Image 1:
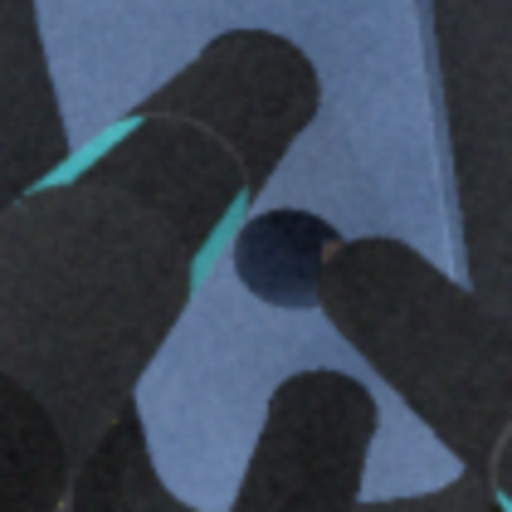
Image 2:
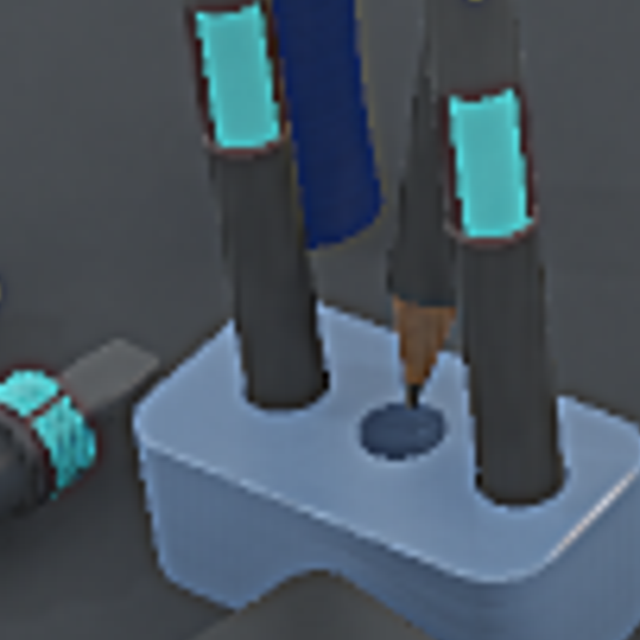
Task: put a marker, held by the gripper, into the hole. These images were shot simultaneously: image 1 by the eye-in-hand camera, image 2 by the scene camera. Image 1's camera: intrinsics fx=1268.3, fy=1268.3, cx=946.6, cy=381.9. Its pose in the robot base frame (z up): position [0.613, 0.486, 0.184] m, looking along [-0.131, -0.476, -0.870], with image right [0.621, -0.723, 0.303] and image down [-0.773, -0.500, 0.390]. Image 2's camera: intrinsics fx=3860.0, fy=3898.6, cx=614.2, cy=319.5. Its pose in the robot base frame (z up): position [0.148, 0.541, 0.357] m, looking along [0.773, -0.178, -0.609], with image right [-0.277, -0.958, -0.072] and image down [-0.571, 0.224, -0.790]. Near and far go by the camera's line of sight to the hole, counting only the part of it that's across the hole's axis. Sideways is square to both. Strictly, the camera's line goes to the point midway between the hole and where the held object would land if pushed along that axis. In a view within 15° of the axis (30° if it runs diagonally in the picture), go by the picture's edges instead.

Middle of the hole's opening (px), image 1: (292, 259)
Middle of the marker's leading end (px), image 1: (329, 245)
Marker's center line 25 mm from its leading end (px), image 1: (399, 309)
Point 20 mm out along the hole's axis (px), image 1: (264, 318)
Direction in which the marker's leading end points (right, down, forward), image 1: [-0.63, -0.34, 0.70]
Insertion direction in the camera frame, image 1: [-0.30, -0.39, 0.87]
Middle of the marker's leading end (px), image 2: (410, 407)
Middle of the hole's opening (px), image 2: (401, 430)
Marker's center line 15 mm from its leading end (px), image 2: (426, 306)
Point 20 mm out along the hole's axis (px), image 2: (386, 313)
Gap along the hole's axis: 0.3 mm
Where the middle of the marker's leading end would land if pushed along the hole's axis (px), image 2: (411, 409)
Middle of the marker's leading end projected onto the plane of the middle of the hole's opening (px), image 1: (329, 244)
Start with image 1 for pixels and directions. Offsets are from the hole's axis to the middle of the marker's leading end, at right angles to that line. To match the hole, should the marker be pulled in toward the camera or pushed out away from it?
Pushed out
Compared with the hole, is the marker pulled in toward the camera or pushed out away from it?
Pulled in
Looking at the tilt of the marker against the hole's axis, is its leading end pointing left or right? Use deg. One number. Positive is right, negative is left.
-19.1
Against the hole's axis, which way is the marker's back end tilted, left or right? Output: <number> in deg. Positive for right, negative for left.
19.1
